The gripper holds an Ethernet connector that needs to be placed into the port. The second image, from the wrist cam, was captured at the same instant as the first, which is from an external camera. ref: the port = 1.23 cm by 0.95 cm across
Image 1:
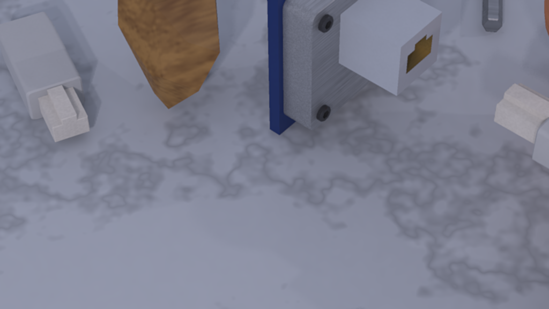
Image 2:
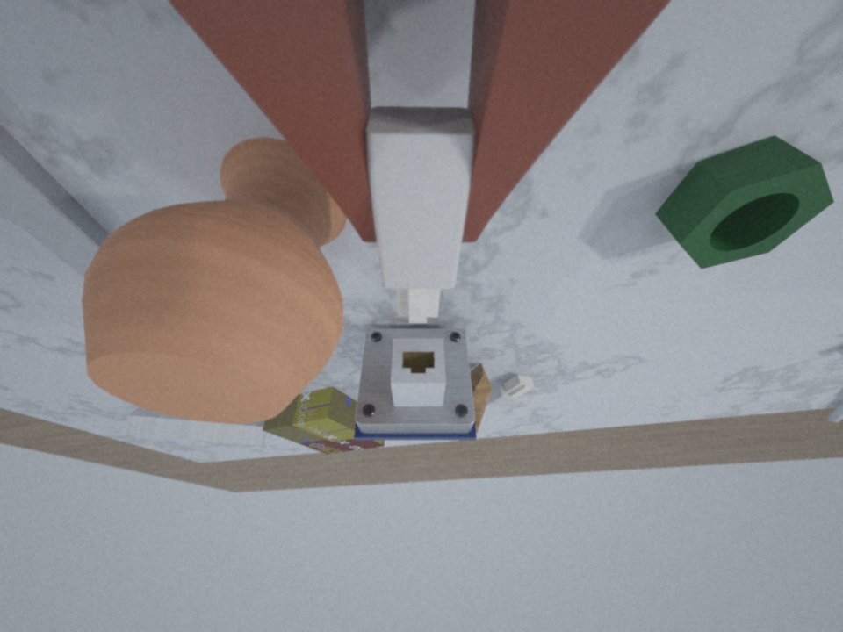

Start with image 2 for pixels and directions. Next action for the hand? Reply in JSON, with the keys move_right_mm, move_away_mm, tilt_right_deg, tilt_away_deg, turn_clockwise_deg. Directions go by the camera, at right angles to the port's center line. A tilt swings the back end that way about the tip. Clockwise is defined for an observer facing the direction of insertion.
{"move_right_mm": 0.0, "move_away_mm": 0.0, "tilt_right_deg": -1, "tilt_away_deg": 0, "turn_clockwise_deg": 0}
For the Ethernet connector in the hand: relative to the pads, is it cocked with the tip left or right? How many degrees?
1° left
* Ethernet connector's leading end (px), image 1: (506, 101)
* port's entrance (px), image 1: (419, 54)
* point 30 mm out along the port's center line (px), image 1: (505, 100)
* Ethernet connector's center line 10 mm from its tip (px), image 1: (536, 118)
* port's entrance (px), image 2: (418, 359)
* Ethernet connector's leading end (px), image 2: (418, 308)
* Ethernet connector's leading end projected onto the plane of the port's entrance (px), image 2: (418, 359)
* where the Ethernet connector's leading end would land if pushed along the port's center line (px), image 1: (419, 54)
